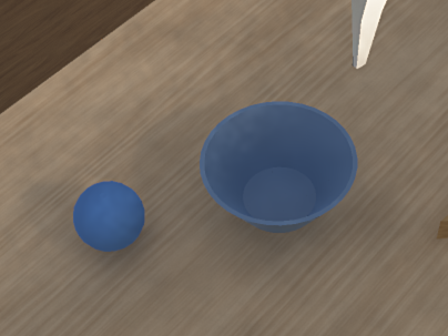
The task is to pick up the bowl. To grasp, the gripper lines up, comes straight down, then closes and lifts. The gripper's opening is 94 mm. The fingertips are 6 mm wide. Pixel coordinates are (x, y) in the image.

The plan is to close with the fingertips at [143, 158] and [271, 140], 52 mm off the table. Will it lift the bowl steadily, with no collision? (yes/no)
no
